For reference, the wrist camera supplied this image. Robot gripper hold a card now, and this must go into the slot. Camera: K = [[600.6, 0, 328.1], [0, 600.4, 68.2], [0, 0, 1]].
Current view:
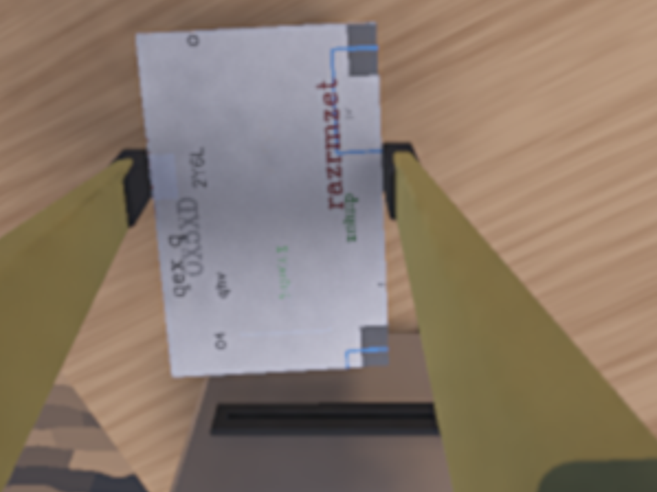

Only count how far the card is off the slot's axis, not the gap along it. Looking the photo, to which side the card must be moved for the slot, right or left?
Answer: Right
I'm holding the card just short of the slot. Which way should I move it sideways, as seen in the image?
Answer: Right.
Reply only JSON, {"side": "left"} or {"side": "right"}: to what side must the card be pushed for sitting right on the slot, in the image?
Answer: {"side": "right"}
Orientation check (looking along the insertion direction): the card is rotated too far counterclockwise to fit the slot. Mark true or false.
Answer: True
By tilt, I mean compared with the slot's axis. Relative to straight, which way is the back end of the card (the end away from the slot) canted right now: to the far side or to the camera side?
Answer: Far side
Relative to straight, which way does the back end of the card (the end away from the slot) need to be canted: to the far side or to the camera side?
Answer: Camera side
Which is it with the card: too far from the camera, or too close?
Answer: Too close to the camera, 5.9 mm.
